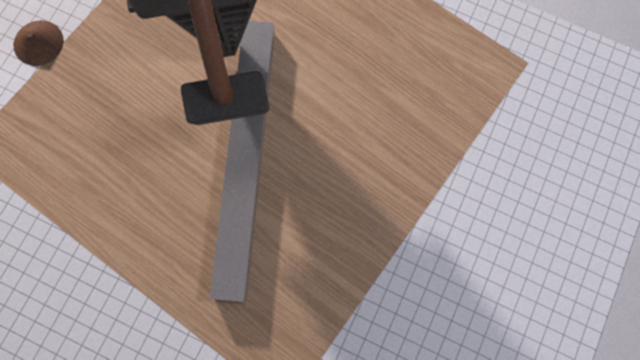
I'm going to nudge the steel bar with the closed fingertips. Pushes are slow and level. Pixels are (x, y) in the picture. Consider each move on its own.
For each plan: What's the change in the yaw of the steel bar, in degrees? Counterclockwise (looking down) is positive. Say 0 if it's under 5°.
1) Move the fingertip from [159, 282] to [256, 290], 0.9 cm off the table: 16
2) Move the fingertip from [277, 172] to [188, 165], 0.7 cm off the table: -32
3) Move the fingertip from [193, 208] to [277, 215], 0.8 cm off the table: 25
